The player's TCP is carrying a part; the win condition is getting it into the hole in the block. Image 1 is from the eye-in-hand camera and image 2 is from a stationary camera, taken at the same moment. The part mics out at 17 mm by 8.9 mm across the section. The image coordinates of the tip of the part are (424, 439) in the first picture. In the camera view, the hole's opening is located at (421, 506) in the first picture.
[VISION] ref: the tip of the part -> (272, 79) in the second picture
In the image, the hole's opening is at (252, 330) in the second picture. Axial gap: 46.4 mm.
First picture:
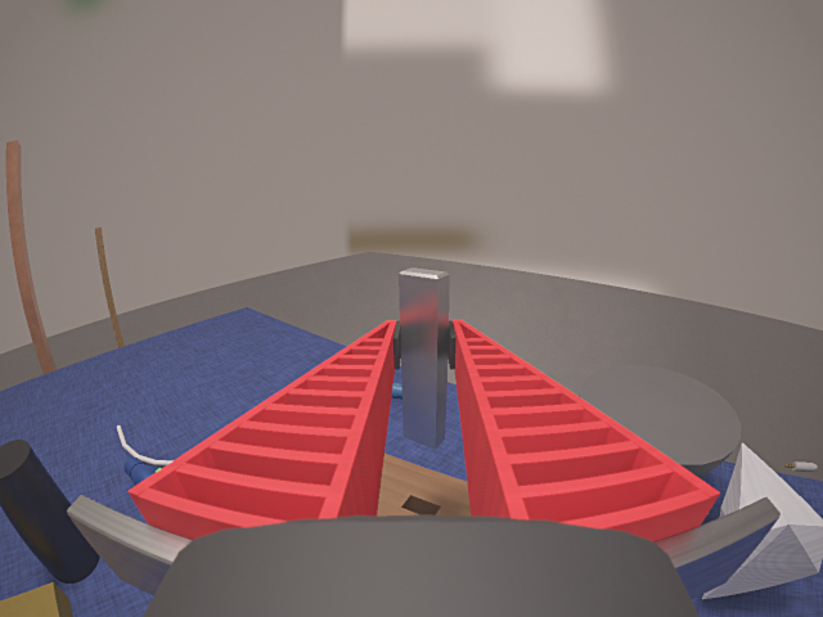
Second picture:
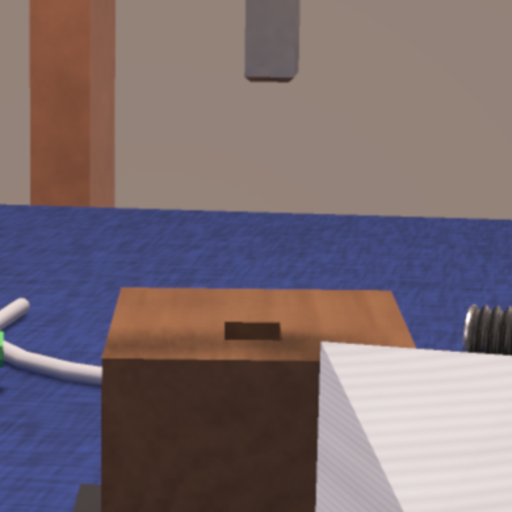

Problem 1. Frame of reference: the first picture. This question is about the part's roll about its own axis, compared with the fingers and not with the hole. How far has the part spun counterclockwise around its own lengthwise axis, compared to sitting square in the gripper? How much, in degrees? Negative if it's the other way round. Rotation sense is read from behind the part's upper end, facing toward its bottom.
-32
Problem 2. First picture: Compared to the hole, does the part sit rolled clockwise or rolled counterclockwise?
clockwise
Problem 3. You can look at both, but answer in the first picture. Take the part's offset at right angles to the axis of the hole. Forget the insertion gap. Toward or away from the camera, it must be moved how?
Toward the camera
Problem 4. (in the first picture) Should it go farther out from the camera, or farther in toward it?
Farther in toward the camera, 2.4 mm.
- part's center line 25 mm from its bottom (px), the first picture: (424, 395)
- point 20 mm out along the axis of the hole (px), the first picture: (421, 482)
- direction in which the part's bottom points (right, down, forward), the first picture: [0.02, 0.95, 0.31]
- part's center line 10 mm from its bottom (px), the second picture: (272, 23)
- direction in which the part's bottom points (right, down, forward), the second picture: [-0.01, 0.98, 0.21]
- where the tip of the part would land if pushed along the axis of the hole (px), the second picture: (267, 331)
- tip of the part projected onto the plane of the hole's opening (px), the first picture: (423, 503)
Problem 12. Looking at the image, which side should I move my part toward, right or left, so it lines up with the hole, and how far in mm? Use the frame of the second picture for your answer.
Left, 2.8 mm
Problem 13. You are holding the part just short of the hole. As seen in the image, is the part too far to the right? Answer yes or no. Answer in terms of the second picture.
Yes
